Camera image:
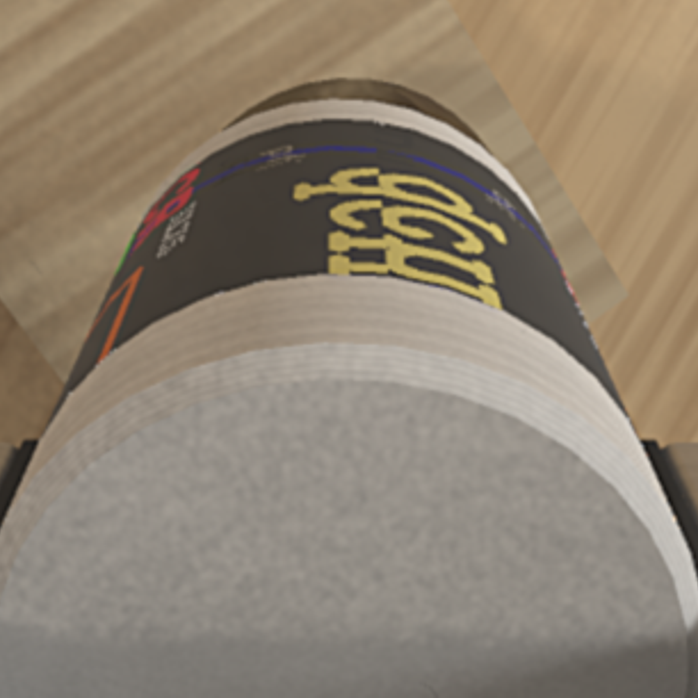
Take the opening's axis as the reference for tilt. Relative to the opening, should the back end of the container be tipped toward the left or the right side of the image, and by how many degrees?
Toward the right side, 10 degrees
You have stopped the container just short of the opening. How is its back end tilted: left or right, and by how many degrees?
Left, 10°
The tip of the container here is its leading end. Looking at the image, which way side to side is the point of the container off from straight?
Right
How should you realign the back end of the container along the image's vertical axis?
Tilt it up
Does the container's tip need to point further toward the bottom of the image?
Yes
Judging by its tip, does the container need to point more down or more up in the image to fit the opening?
down
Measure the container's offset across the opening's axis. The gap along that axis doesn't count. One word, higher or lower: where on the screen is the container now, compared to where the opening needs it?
higher
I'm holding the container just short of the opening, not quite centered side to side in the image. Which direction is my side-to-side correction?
Rightward.
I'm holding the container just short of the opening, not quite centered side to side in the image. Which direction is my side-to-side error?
Leftward.
